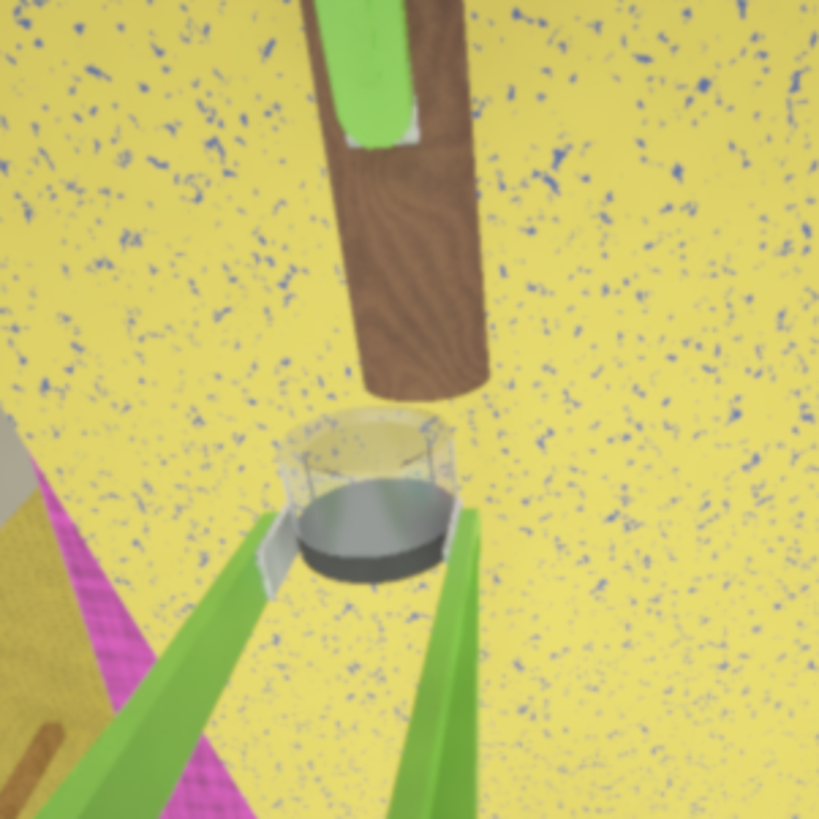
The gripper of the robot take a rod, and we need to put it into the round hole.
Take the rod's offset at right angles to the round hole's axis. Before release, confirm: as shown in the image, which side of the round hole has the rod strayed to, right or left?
Right
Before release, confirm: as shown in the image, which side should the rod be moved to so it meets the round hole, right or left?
Left
